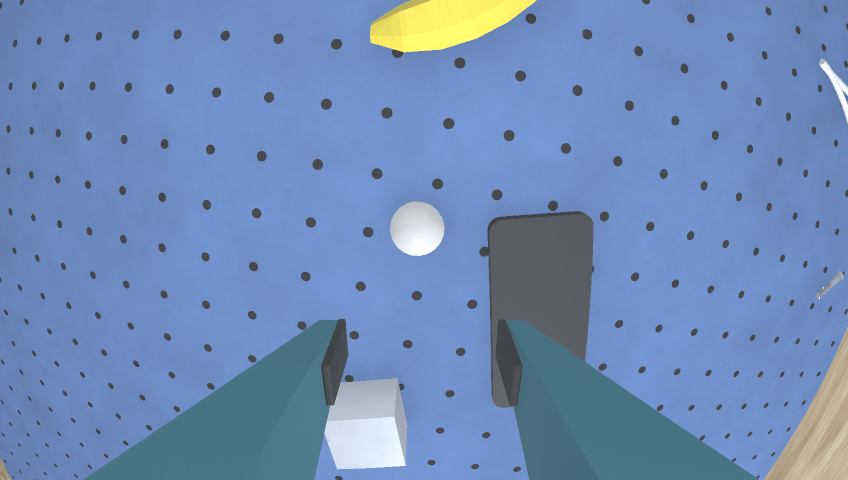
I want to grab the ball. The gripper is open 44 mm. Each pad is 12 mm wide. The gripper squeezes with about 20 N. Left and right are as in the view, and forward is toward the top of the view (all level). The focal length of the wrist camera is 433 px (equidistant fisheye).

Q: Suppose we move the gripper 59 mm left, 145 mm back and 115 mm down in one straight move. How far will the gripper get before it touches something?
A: About 179 mm

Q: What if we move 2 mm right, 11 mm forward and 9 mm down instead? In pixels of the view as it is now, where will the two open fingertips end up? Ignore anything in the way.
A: (355, 292) and (500, 292)

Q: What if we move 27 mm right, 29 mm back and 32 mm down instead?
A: (436, 361) and (546, 358)
